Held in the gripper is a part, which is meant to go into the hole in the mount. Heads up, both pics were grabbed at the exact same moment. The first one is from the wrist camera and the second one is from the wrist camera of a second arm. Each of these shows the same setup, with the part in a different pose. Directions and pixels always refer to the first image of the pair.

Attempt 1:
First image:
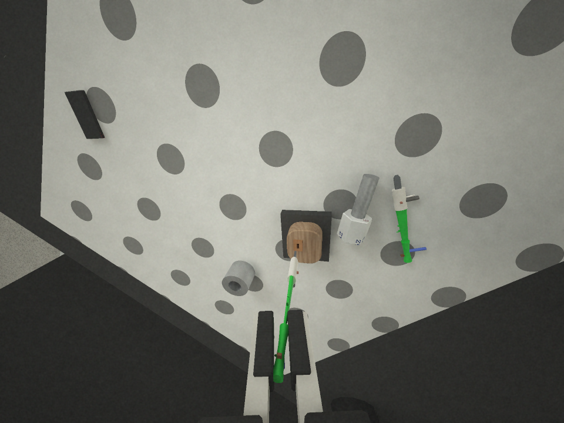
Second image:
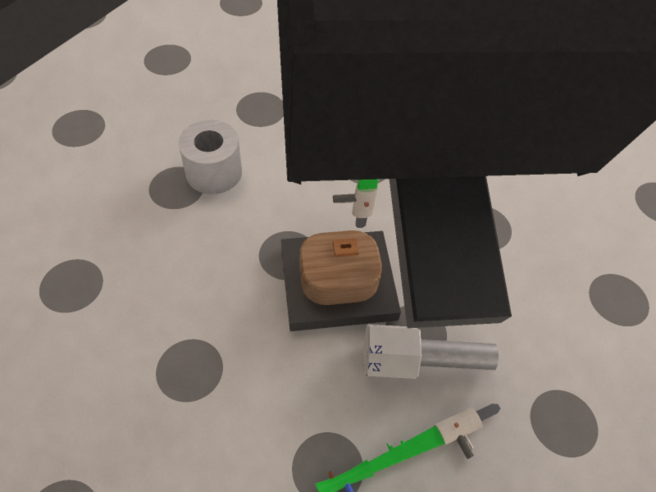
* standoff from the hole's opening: 11.9 mm

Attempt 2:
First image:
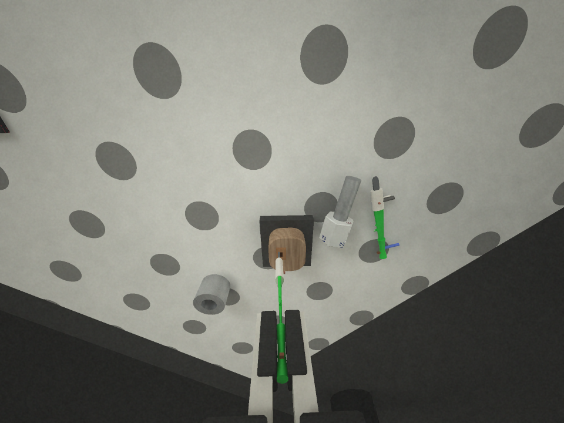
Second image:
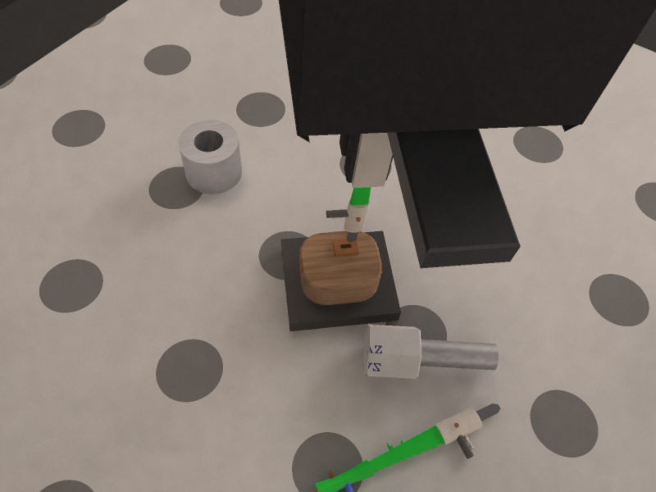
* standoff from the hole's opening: 0.7 mm

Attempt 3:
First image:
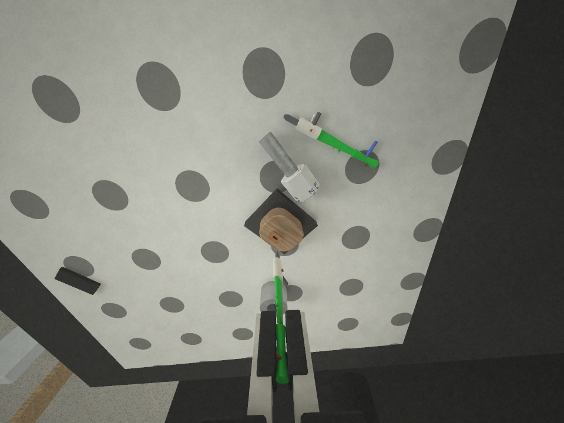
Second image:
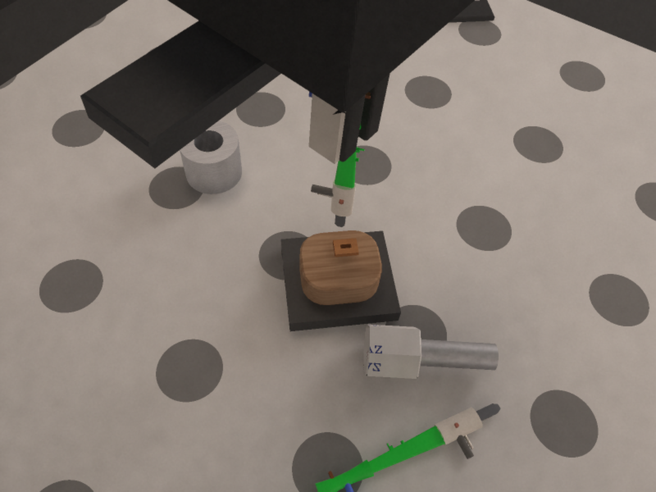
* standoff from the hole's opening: 11.4 mm

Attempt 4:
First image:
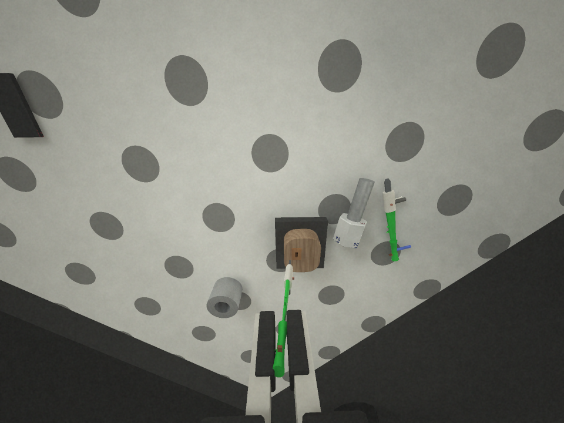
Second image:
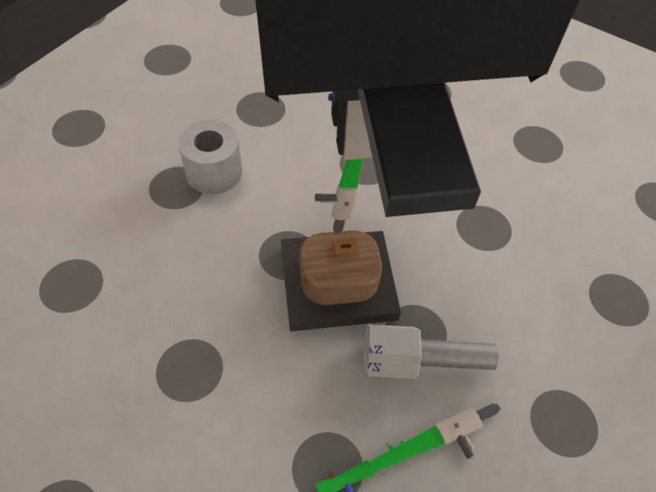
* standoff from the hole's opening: 3.0 mm

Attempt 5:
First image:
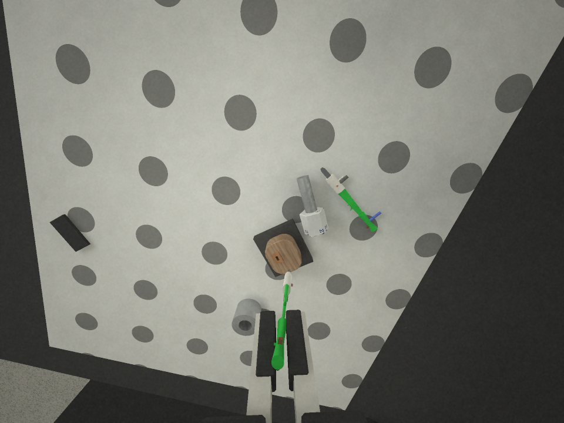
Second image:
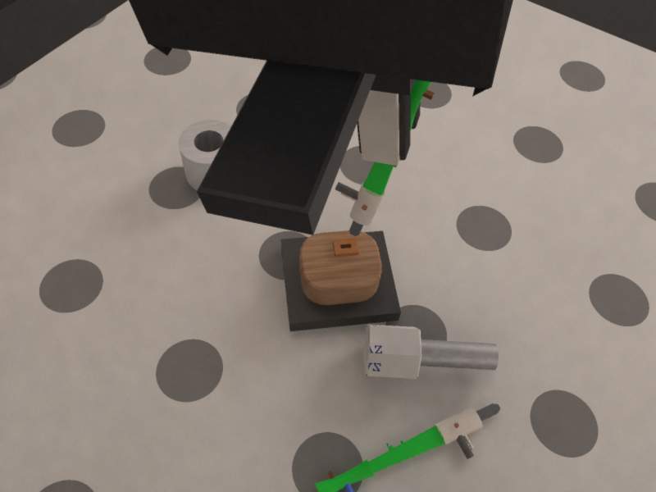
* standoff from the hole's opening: 21.7 mm

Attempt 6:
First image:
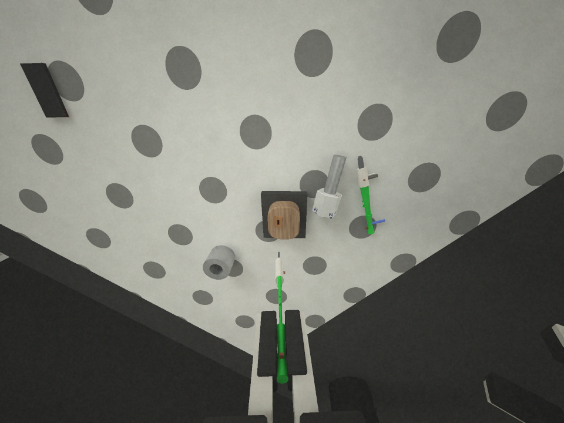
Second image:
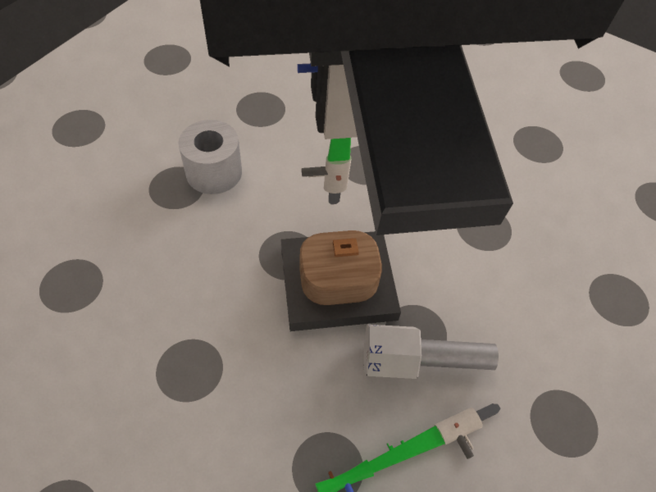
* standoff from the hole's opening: 29.5 mm
